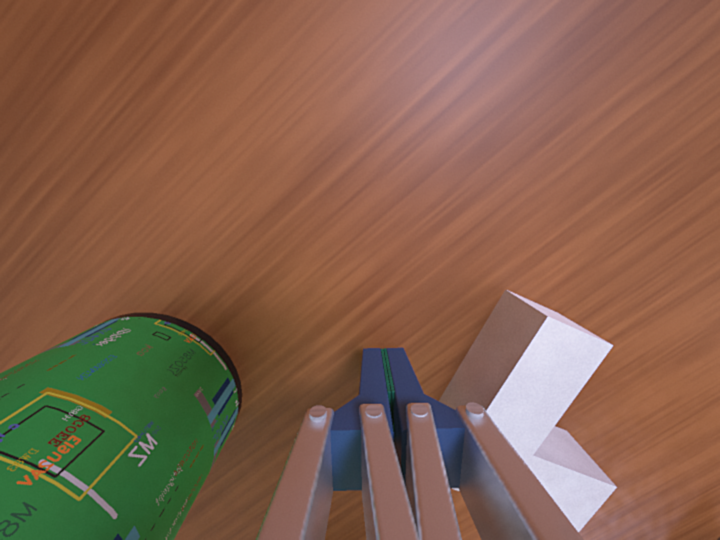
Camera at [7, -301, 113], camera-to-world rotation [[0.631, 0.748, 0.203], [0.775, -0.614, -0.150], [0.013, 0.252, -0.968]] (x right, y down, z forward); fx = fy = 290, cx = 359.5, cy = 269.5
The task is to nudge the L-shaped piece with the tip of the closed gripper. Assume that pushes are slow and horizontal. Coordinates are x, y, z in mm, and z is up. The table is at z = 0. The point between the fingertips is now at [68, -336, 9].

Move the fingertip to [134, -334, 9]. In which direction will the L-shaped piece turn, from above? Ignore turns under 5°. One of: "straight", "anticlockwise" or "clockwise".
anticlockwise
